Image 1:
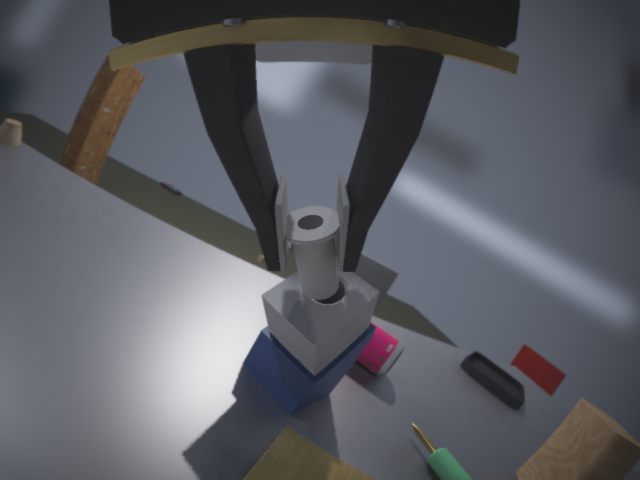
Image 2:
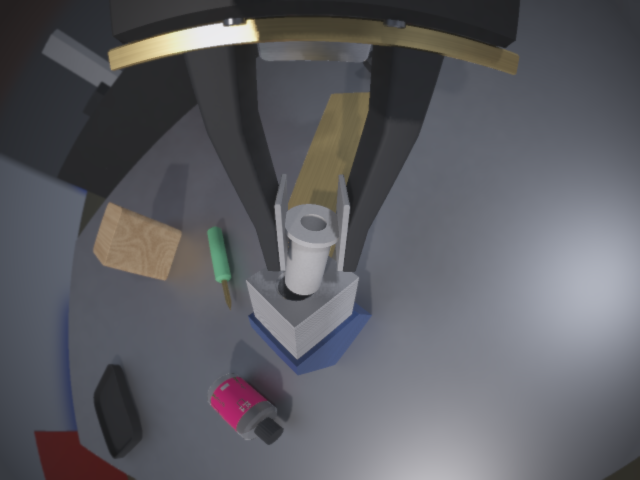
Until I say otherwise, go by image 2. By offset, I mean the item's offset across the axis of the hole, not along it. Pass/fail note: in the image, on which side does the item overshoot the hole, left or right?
Right

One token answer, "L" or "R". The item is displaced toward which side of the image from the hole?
R

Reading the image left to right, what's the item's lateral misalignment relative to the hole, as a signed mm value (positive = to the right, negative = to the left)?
+3 mm

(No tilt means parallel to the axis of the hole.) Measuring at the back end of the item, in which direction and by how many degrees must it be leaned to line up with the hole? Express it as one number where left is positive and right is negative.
+7°

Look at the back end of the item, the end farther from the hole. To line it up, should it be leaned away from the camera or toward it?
Away

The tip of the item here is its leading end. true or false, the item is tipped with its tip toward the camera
false

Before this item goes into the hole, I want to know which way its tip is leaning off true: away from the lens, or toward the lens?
Away from the lens
